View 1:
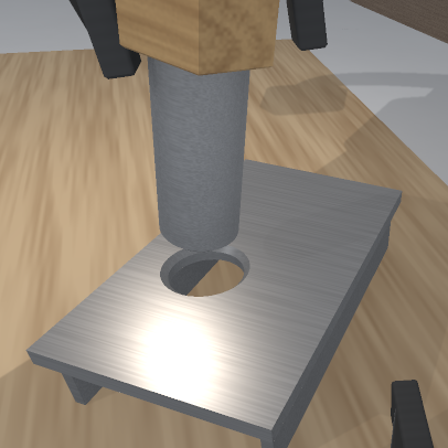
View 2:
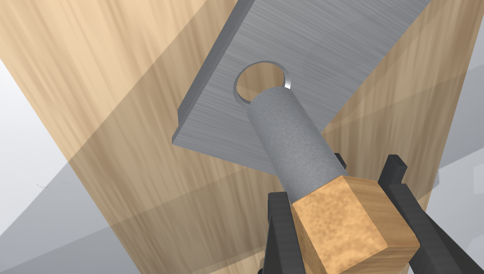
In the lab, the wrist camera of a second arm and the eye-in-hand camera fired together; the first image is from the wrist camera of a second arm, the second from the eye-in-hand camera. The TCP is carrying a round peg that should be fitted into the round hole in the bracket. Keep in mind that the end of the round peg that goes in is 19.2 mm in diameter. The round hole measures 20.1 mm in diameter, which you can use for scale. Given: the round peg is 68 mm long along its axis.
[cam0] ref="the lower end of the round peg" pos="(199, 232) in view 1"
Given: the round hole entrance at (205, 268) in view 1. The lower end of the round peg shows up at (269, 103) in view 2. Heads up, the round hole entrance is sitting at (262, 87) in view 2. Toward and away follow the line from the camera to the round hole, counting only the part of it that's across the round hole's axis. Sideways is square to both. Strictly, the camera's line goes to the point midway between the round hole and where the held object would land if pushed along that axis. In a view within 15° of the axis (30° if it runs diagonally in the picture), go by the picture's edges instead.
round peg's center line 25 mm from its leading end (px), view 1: (199, 143)
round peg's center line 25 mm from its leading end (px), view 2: (297, 152)
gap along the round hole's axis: 12 mm
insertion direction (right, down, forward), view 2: [-0.18, -0.63, 0.76]

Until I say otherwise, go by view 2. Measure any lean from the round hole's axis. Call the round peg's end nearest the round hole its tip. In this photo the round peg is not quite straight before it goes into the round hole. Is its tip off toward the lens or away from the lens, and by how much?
Toward the lens, 9°

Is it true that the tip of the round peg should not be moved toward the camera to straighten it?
Yes
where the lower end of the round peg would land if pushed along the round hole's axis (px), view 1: (206, 268)
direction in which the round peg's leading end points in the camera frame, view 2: [-0.32, -0.69, 0.65]

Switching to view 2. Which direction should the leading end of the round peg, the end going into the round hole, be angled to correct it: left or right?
right

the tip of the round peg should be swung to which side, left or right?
right
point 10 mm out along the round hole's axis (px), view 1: (200, 237)

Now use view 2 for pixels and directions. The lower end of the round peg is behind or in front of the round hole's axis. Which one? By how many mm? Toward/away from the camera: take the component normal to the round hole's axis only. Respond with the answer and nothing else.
0 mm

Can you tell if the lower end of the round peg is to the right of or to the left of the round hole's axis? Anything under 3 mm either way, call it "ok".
ok
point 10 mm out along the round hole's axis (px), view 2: (268, 101)
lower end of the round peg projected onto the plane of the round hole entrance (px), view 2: (262, 87)
